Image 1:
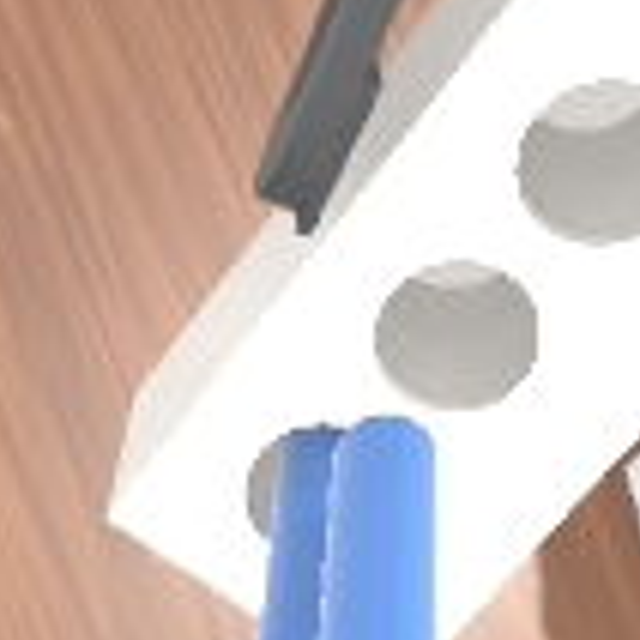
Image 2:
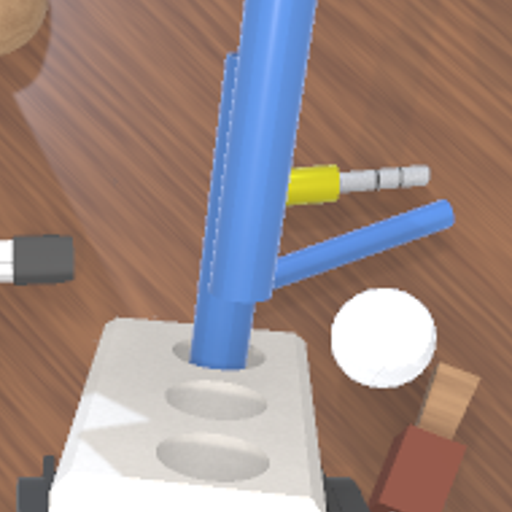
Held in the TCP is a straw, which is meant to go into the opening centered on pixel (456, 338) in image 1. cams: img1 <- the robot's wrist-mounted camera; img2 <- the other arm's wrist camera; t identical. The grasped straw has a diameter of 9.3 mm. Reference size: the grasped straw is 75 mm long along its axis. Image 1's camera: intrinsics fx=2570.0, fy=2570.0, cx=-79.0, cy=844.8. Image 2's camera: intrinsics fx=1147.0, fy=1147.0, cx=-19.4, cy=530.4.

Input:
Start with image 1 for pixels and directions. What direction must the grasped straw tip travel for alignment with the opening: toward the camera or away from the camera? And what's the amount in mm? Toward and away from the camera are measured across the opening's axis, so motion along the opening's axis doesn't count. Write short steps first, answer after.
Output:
Image 1: tip at (385, 460), opening at (456, 338)
Image 2: tip at (240, 292), opening at (215, 399)
Let g be the gap along the axis, d the offset away from image 1's camera, and s the offset to the right in image 1
s ≈ -6.1 mm
In image 1 it looks 10.4 mm out along the axis: 0.4 g + 0.92 d + 0.03 s = 10.4
In image 2 it looks 16.1 mm out along the axis: 0.93 g + 0.29 d - 0.24 s = 16.1
Solving: g = 14.1 mm, d = 5.4 mm
Answer: Toward, 5.4 mm
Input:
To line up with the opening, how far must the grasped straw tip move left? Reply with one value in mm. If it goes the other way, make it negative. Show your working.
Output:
Tip at (385, 460), opening at (456, 338)
Gap along the axis ≈ 14.1 mm
Pushed straight in, it lands at (388, 392)
Its miss has a component of 67.0 px left
Scale that way ≈ 11.03 px/mm
Offset = 67.0 / 11.03 = 6.1 mm
Answer: -6.1
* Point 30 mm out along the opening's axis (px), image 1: (457, 487)
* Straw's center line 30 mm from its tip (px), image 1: (378, 629)
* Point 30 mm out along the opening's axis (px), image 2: (243, 196)
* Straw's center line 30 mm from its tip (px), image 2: (269, 78)
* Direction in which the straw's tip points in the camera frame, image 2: [-0.02, 0.87, 0.49]
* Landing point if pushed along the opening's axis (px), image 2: (227, 381)
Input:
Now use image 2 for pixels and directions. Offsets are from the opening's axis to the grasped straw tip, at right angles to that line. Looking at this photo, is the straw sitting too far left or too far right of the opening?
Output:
It's sitting too far right.
